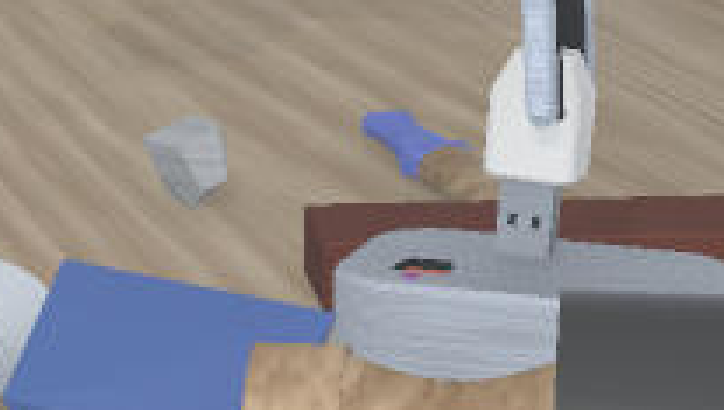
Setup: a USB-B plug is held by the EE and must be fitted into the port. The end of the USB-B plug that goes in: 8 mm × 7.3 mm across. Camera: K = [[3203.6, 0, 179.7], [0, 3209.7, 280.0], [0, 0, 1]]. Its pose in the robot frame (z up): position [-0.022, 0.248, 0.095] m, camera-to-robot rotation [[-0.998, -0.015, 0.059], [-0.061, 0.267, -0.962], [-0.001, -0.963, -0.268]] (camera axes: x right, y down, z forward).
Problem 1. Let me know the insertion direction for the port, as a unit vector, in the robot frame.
[0.00, 0.00, -1.00]
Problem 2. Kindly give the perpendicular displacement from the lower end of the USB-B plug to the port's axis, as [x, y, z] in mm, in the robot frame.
[14.9, 0.0, 0.0]
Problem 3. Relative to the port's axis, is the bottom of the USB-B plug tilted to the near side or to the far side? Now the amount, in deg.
2° to the near side
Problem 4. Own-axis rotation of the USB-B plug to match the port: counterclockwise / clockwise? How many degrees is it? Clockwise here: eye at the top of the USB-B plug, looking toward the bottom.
Can't tell exactly from this view: somewhere between 14° clockwise and 17° counterclockwise. A closer look or another angle would help.
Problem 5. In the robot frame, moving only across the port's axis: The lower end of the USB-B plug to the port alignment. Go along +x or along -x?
+x
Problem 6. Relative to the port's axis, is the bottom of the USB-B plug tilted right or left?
left
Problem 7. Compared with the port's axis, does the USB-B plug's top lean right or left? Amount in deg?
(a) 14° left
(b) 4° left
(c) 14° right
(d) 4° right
d
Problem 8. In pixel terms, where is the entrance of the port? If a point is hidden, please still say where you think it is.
(425, 266)
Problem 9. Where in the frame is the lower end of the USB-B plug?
(526, 254)
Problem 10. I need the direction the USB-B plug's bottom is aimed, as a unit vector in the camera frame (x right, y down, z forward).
[-0.07, 0.97, 0.25]
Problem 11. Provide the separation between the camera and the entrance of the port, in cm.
47.5 cm
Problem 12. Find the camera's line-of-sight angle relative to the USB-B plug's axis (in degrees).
77
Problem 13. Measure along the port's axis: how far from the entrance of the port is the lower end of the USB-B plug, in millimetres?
2 mm
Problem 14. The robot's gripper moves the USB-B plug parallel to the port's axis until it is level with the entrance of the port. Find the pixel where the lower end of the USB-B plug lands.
(526, 267)
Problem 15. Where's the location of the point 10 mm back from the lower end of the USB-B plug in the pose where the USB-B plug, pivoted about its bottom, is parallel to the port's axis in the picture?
(528, 187)
